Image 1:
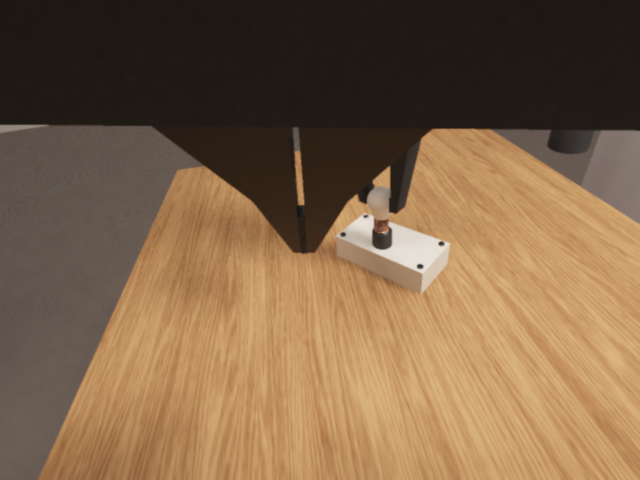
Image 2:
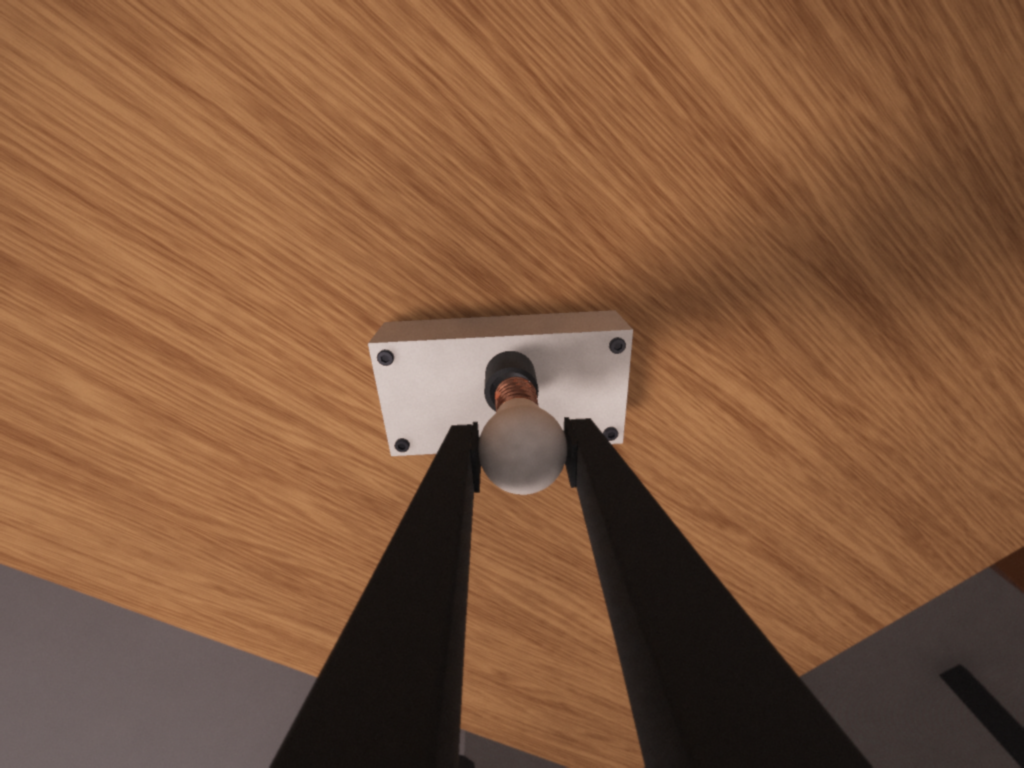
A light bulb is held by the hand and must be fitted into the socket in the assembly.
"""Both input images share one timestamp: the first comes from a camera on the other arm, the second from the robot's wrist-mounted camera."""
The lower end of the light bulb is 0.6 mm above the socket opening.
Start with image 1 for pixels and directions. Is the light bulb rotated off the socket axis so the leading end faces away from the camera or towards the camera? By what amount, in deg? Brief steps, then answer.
If it were straight, the light bulb would be seen about 55° from end-on
It's seen about 59° from end-on
Its back end leans 59 - 55 = 4° away from the camera, so its leading end points towards the camera
Final answer: Towards, 4 degrees
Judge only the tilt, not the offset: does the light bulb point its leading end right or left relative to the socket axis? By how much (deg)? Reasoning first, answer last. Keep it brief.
Leading end at x=380, y=229
30 mm back along its center line: x=381, y=200
If it were straight, that would be at x=380, y=201
The difference has a component of 0.9 px right
At about 1.18 px/mm, that's 0.9 / 1.18 = 0.8 mm
Its back end leans asin(0.8 / 30) = 2° that way, so its leading end points left
Final answer: Left, 2 degrees
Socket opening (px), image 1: x=382, y=230
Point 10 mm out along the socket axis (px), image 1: x=382, y=221
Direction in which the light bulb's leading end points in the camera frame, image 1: [0.08, 0.84, 0.54]
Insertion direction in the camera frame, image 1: [0.11, 0.80, 0.59]
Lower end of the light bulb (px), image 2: x=515, y=393
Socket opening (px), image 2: x=511, y=392
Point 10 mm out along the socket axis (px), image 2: x=512, y=406
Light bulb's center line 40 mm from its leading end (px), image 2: x=525, y=474
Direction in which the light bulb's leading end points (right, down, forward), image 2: [-0.06, -0.50, 0.86]
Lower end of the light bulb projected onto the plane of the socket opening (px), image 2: x=515, y=392
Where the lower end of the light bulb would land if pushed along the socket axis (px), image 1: x=380, y=230
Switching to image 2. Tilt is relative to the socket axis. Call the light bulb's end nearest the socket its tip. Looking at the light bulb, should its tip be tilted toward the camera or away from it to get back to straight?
away
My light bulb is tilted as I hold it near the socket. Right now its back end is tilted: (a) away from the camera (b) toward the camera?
a
